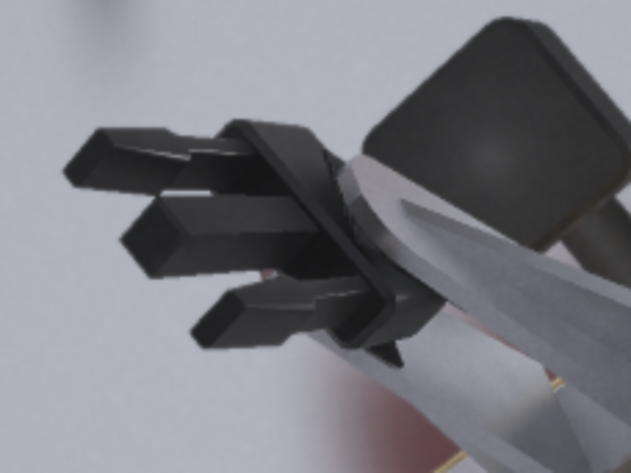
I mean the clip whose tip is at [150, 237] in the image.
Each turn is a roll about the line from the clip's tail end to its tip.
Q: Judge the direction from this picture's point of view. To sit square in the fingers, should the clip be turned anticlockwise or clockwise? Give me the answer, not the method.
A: clockwise
